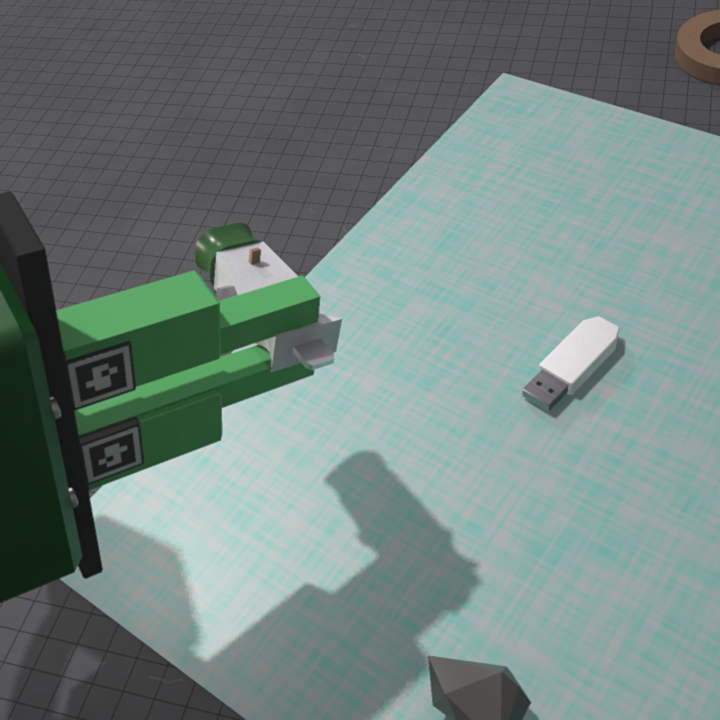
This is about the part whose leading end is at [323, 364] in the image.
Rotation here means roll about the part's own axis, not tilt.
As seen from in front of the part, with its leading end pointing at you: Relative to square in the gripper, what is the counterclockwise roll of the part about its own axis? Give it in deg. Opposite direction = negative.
-5

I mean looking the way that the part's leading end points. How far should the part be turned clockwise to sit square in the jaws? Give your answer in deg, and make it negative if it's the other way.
5
